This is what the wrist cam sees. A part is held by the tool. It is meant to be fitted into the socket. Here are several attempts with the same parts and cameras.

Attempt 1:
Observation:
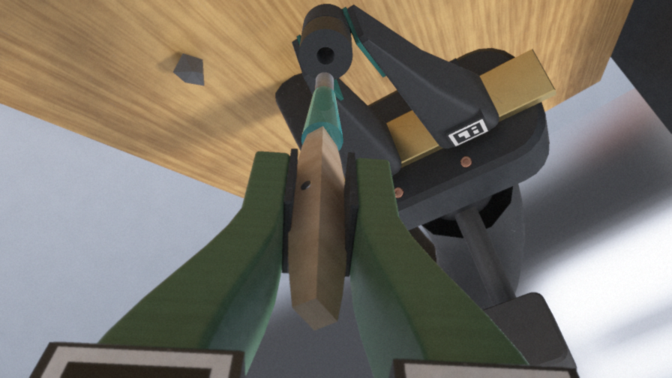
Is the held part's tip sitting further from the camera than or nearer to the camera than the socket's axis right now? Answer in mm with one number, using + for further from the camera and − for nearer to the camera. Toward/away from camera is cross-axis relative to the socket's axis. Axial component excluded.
0.1
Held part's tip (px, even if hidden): (324, 78)
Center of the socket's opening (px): (325, 55)
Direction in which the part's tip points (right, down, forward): [0.00, -0.60, 0.80]
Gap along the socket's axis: 15.2 mm

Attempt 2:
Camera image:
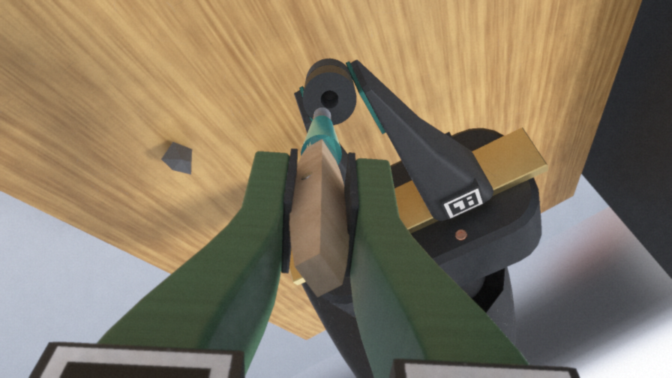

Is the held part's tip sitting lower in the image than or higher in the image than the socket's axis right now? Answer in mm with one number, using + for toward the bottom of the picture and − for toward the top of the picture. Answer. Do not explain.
2.0
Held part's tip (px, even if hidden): (322, 114)
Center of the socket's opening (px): (329, 99)
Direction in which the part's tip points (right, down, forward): [-0.02, -0.41, 0.91]

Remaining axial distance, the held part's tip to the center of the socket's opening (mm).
Hard to tell when looking along the axis: roughly 0 to 11 mm. A look from the side would help.

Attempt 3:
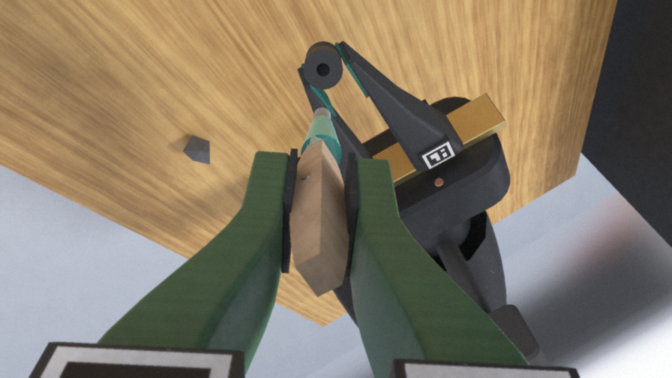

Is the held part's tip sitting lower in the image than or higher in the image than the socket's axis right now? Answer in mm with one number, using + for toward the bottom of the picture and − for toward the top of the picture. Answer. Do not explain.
0.0
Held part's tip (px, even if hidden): (322, 114)
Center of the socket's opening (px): (323, 69)
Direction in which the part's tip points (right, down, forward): [-0.02, -0.41, 0.91]

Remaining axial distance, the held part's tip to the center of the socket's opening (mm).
Hard to tell when looking along the axis: roughly 47 to 68 mm. A look from the side would help.

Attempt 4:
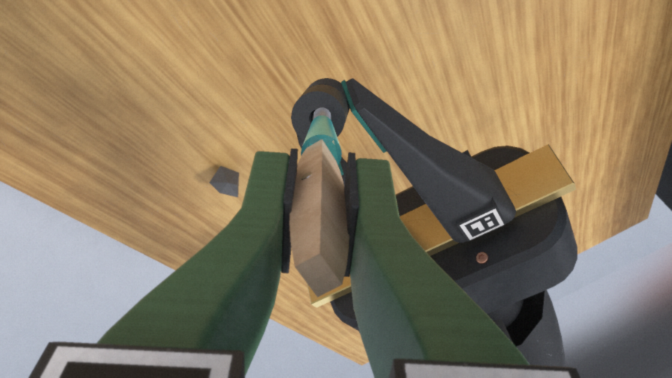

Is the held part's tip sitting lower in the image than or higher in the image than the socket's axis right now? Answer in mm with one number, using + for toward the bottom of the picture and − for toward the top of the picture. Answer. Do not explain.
-2.4
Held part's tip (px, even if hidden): (322, 114)
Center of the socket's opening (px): (317, 118)
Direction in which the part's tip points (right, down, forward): [-0.02, -0.41, 0.91]
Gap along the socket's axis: 5.7 mm
